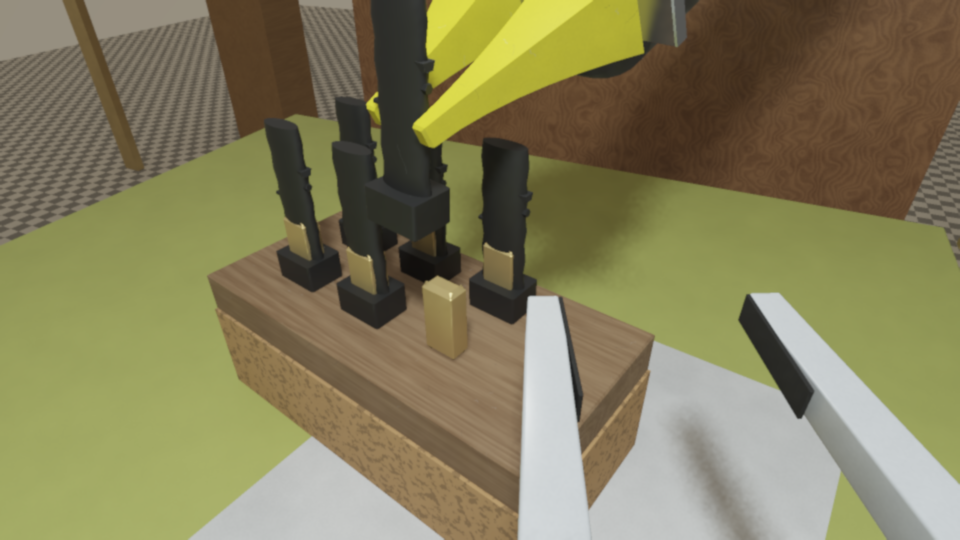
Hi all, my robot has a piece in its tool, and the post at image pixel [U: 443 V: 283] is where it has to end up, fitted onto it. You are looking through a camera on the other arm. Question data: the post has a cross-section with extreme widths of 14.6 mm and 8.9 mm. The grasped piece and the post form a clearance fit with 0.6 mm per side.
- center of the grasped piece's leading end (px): [408, 220]
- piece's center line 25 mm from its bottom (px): [405, 155]
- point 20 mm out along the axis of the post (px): [441, 237]
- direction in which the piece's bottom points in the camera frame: [-0.03, 0.81, 0.58]
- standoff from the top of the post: 0.023 m
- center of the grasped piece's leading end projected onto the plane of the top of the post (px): [413, 273]
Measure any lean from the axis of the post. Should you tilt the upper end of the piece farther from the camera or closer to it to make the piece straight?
farther
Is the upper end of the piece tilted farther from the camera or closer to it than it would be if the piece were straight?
closer
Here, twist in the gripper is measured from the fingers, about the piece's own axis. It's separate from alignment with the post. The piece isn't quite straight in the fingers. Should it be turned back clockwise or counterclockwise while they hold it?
It should be turned back clockwise, 9 degrees.
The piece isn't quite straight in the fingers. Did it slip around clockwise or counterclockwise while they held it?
It slipped around counterclockwise, 9 degrees.
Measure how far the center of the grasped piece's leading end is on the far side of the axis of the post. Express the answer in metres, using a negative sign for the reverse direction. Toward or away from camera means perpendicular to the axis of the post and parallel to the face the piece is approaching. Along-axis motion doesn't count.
0.008
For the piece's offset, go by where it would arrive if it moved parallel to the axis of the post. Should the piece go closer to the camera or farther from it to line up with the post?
Closer
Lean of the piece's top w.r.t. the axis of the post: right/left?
right
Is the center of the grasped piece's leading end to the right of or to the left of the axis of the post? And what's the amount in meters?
0.011 m left
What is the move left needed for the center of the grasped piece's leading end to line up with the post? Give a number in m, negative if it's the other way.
-0.011
